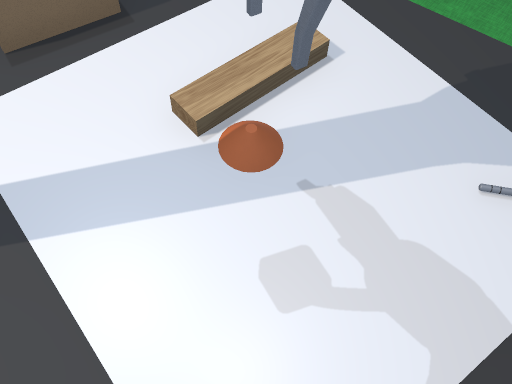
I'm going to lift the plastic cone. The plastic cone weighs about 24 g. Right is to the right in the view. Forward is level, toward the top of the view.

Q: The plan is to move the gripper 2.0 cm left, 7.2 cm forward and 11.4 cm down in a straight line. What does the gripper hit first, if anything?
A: Nothing
